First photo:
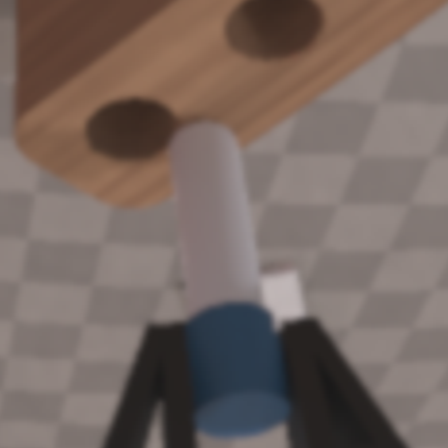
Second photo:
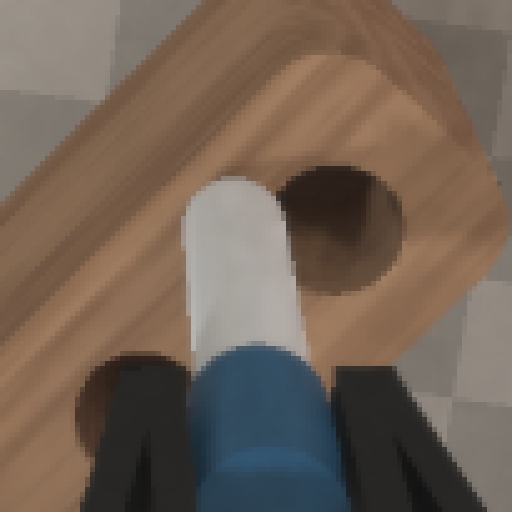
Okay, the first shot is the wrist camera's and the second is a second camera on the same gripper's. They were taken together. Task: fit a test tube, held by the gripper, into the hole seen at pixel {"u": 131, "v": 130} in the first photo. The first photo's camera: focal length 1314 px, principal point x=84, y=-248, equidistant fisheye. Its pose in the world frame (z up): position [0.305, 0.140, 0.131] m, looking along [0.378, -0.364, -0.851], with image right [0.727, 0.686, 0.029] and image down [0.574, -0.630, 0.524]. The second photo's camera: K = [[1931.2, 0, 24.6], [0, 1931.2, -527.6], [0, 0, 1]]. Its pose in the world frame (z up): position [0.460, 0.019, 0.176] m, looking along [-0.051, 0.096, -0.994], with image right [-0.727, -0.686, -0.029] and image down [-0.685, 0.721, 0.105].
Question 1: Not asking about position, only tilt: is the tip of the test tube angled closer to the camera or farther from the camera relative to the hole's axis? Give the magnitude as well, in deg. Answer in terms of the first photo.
0°

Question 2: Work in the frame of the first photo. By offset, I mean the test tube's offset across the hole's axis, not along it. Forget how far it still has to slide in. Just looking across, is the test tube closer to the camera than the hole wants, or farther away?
farther away

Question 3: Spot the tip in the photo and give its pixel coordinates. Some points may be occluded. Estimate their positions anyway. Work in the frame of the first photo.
x=202, y=142

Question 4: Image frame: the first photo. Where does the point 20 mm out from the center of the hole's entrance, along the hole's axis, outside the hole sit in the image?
x=142, y=266

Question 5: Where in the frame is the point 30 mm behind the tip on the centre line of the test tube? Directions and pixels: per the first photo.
x=233, y=354

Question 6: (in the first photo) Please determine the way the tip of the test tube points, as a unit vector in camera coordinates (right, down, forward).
[-0.05, -0.53, 0.85]

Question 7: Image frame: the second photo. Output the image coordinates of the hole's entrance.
x=335, y=231

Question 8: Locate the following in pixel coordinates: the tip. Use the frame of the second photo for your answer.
x=233, y=221

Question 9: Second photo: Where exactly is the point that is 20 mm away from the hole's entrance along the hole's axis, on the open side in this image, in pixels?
x=372, y=372

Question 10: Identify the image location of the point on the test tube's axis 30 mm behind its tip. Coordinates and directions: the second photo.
x=262, y=446

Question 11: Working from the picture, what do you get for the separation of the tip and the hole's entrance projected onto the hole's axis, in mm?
1.1 mm

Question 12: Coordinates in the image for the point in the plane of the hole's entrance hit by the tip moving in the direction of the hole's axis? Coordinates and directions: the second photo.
x=232, y=214

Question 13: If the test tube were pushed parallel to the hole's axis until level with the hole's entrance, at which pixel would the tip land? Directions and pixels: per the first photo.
x=201, y=135

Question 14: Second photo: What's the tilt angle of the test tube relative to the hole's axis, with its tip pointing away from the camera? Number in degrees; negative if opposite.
0

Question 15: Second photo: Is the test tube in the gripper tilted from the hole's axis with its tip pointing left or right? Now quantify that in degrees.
right, 1°
